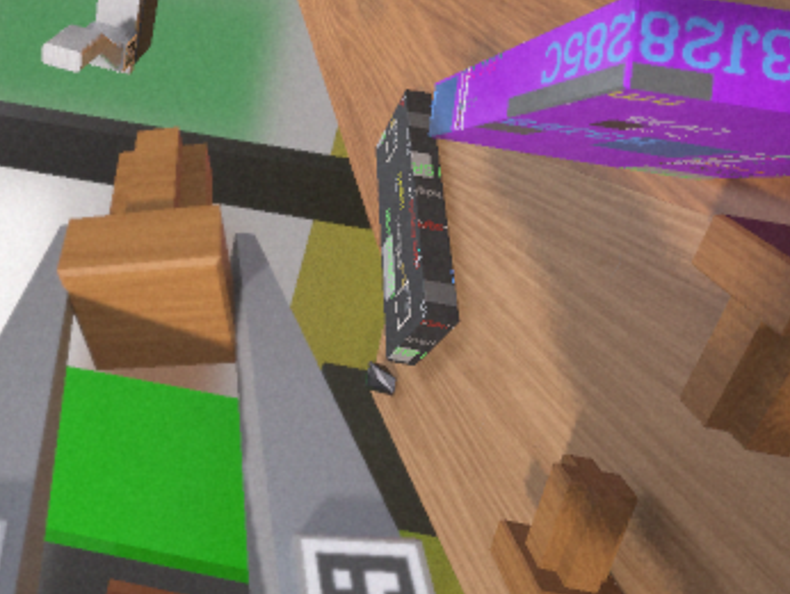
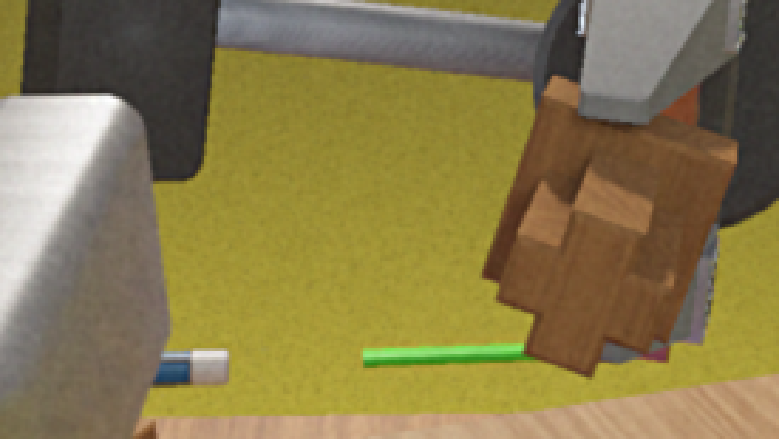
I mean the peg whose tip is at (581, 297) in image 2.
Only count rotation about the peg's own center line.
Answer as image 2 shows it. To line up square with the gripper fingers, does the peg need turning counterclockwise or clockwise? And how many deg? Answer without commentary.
13° counterclockwise
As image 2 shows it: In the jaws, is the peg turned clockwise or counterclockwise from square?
clockwise
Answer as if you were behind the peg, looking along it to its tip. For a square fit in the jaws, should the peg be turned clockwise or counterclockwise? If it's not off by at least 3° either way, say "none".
clockwise
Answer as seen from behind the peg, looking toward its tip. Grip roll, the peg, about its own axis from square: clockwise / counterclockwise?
counterclockwise
